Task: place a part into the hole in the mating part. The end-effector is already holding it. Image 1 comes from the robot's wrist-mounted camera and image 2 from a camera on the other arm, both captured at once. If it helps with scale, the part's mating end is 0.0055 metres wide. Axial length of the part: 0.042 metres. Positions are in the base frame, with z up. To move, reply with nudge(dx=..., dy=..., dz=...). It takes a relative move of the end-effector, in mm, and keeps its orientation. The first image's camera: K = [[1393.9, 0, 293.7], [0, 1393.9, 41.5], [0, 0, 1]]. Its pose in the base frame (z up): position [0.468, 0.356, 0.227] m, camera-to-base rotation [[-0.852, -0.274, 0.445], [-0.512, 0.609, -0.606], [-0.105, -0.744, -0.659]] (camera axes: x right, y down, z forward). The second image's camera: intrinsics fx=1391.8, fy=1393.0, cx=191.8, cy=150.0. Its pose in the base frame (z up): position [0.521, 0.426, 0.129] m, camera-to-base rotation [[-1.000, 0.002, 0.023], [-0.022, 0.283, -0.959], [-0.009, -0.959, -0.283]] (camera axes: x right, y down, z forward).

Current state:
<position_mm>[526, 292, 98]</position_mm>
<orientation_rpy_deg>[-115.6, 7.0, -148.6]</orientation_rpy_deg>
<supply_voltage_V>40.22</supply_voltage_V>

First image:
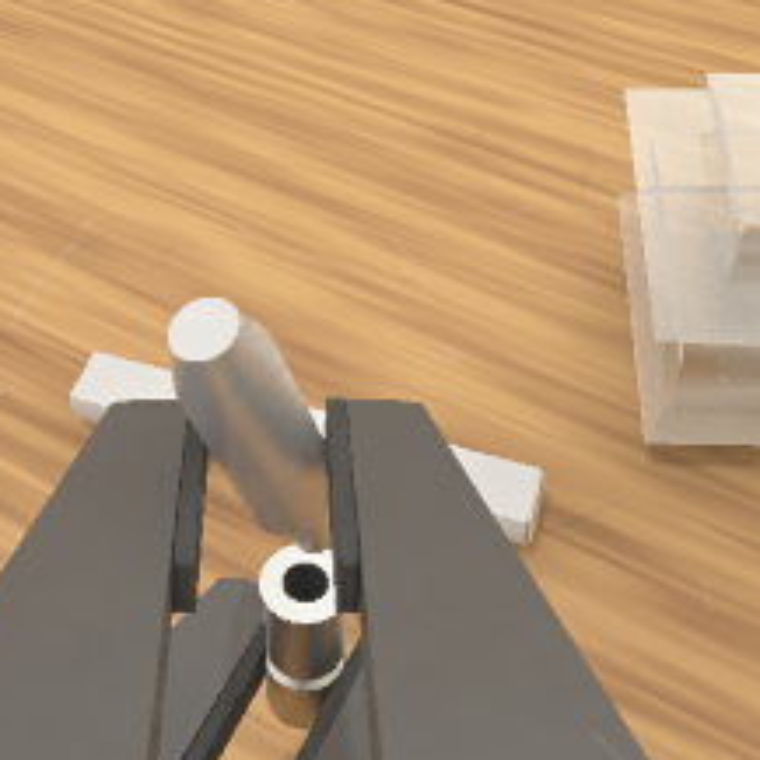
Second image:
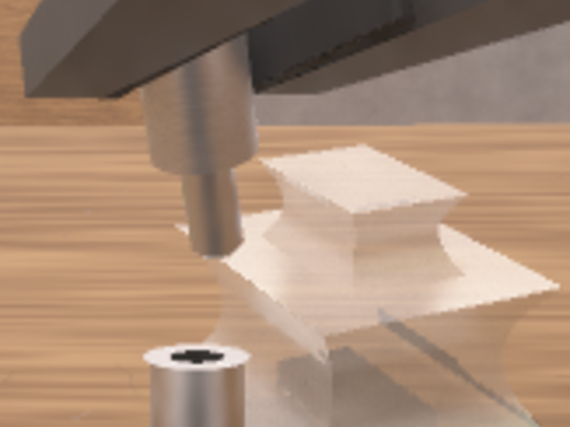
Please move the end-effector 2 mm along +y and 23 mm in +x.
nudge(dx=23, dy=2, dz=0)
